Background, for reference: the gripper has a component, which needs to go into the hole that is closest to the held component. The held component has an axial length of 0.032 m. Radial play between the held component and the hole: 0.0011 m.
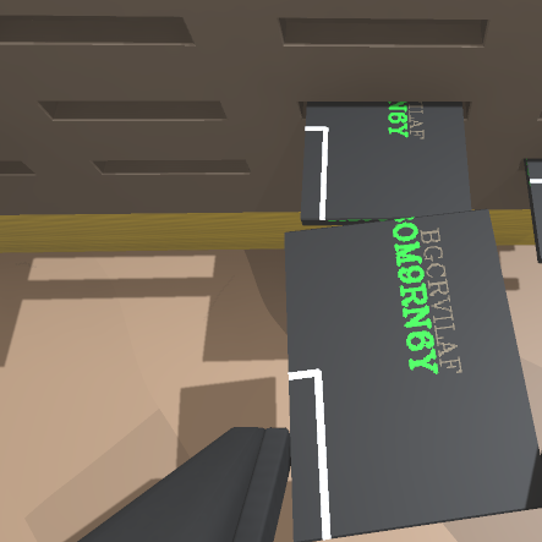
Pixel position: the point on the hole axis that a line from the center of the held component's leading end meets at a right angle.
[387, 203]
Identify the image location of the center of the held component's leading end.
[387, 223]
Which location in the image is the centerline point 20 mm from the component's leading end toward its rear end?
[408, 394]
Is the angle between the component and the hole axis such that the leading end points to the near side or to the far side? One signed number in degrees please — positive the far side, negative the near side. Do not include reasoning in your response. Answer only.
1
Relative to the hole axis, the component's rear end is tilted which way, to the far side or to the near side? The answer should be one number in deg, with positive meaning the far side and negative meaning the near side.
-1
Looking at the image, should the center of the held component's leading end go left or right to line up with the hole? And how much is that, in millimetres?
0.0 mm
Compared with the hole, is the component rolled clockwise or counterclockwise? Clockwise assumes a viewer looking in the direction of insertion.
Counterclockwise
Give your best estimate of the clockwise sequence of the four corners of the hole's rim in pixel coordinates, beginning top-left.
[278, 19], [488, 21], [482, 46], [284, 44]
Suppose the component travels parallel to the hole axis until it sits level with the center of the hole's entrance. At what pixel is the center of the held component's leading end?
[385, 60]
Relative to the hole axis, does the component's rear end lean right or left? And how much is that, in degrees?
5° right
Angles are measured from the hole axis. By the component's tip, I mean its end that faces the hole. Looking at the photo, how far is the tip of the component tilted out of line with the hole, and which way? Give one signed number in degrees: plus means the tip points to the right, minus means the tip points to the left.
-5°
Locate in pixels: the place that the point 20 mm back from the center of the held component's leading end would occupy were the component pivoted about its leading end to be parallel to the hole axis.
[390, 397]
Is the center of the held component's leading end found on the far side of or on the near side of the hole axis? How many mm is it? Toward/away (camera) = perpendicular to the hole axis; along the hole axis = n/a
4.9 mm to the far side
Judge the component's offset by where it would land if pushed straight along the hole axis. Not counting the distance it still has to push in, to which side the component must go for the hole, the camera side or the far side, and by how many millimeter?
To the camera side, 4.9 mm.
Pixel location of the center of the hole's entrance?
[384, 33]
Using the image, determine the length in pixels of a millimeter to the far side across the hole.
5.9
